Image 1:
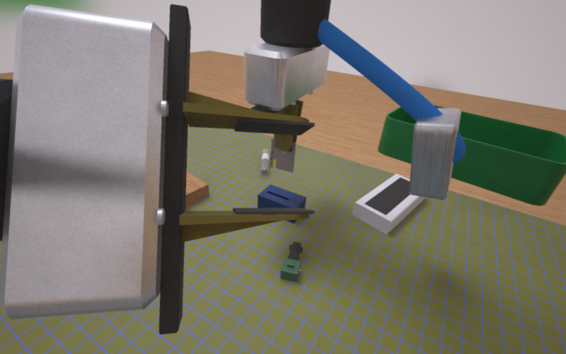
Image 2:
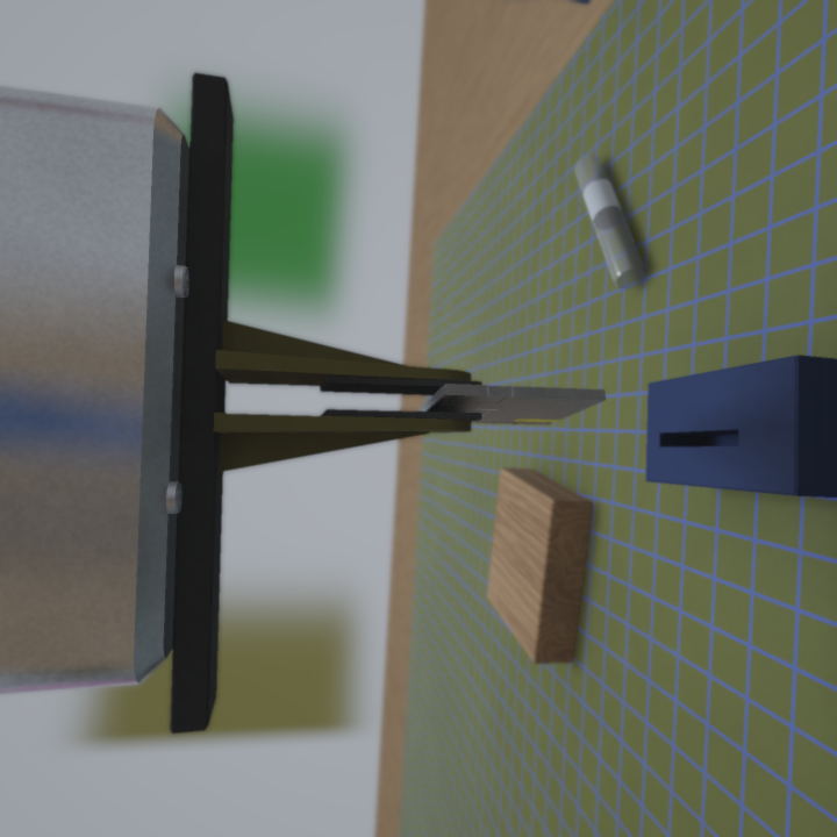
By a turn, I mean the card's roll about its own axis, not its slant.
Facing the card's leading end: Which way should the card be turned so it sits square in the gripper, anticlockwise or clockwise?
anticlockwise
